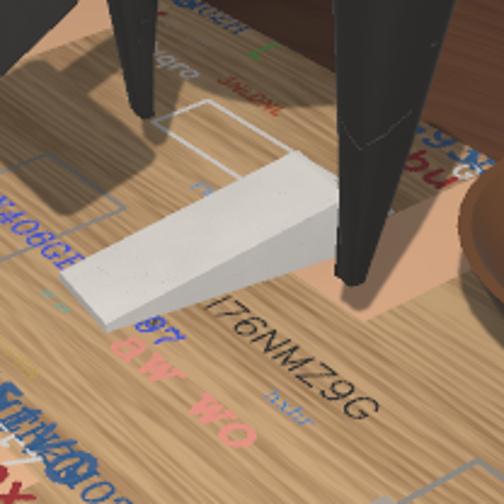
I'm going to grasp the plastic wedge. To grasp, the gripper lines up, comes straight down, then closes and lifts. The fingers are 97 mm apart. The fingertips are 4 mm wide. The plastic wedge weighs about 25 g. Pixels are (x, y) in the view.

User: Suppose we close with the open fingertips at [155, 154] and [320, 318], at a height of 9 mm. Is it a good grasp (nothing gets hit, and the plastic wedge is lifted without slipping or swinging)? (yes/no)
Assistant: yes
